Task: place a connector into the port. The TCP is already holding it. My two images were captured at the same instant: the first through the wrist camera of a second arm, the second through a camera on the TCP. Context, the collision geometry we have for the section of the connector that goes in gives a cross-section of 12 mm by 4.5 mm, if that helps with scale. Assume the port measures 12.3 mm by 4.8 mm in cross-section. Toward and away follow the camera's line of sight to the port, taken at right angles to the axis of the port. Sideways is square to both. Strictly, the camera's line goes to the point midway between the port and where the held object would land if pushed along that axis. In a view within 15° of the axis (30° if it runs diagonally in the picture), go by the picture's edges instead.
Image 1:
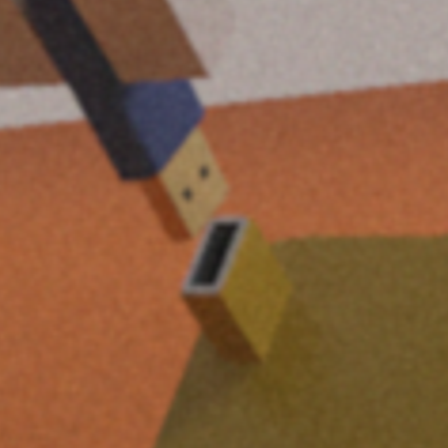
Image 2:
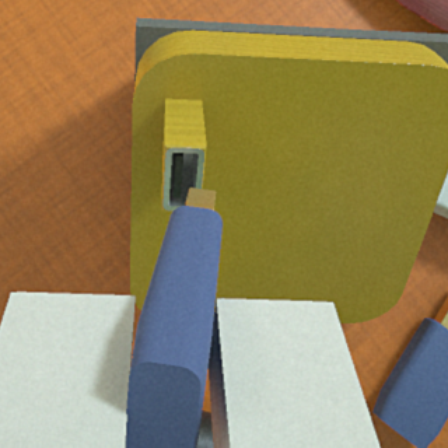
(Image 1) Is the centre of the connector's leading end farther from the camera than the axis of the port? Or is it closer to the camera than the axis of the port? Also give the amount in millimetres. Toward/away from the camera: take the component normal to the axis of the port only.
2.6 mm closer

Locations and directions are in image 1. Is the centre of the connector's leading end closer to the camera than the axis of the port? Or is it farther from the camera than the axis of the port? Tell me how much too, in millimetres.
2.6 mm closer

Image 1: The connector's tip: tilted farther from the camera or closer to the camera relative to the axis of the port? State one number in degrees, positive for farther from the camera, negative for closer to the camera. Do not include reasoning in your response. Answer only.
-16.2

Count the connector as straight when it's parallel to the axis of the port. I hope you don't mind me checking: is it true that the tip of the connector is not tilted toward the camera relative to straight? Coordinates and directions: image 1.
No
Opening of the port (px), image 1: (214, 254)
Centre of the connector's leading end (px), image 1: (201, 217)
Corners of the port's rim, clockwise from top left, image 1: (214, 222), (241, 222), (215, 286), (188, 286)
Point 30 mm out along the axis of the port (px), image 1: (128, 113)
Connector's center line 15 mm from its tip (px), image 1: (154, 129)
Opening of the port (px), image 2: (183, 180)
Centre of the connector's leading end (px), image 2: (199, 221)
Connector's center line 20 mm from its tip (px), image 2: (186, 290)
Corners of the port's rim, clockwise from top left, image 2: (171, 152), (198, 153), (194, 207), (168, 206)
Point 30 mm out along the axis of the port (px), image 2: (188, 316)
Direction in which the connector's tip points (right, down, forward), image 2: [0.09, -0.26, 0.96]
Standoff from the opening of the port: 9.6 mm
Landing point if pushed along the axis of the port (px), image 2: (196, 186)
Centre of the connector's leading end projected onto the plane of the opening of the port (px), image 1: (226, 260)

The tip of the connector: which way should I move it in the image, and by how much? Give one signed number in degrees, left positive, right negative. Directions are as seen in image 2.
7.1°

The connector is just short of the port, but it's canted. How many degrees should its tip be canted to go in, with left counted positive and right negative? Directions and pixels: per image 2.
+7.1°

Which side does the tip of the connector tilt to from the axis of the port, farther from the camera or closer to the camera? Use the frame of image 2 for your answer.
Farther
